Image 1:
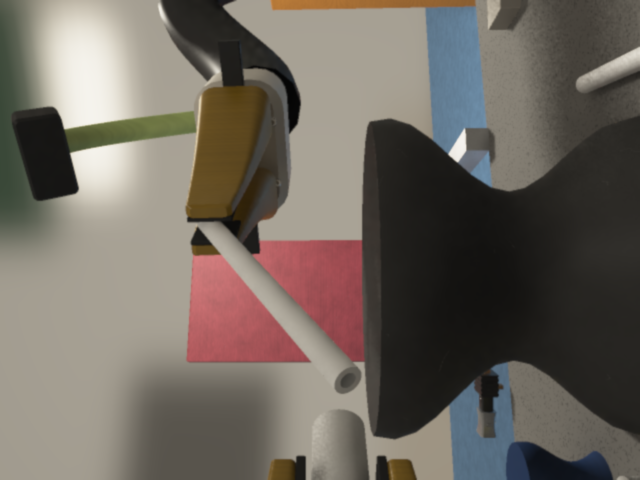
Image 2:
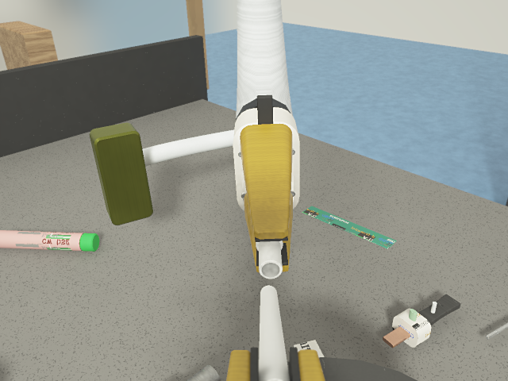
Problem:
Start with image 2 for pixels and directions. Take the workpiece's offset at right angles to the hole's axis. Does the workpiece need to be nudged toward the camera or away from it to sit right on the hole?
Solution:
Toward it

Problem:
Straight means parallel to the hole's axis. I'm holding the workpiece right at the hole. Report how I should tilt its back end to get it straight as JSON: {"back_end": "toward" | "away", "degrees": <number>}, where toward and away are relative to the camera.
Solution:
{"back_end": "away", "degrees": 29}

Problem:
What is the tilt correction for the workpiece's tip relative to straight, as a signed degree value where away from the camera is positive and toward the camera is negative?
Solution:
-29°

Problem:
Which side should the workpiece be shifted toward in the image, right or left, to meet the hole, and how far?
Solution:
Right, 2 mm
